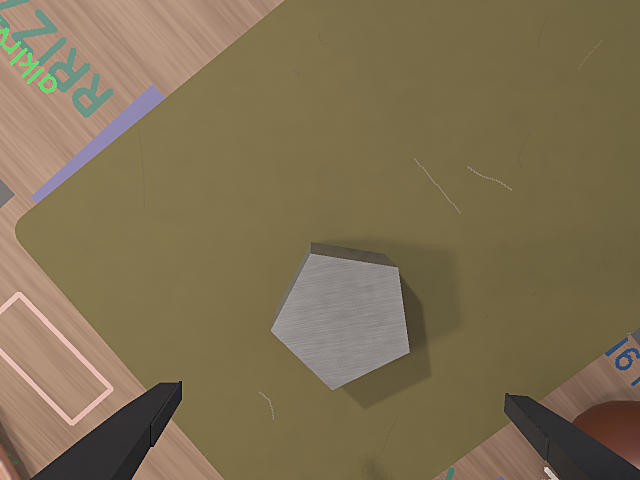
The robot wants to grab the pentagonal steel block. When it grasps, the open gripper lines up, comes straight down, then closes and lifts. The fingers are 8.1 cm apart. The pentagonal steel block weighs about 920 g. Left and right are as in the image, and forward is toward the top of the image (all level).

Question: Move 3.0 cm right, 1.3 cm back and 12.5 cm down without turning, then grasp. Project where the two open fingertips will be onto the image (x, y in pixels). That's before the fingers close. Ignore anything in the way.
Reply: (307, 313) and (469, 319)

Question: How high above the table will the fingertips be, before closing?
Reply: 2.2 cm

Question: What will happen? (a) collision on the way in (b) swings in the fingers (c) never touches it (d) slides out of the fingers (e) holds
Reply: a
